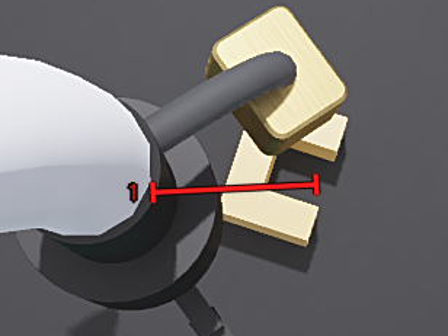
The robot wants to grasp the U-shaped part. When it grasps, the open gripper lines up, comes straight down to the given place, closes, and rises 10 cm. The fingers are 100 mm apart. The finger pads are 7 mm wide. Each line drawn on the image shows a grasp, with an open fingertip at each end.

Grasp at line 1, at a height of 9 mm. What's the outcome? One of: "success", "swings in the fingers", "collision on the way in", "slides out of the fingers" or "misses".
success
